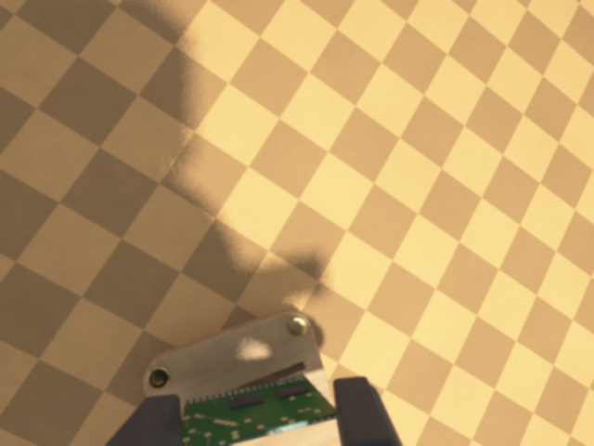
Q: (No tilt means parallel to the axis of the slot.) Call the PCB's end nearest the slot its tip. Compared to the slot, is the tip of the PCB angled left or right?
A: Left.
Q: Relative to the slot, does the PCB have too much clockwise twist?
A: Yes.
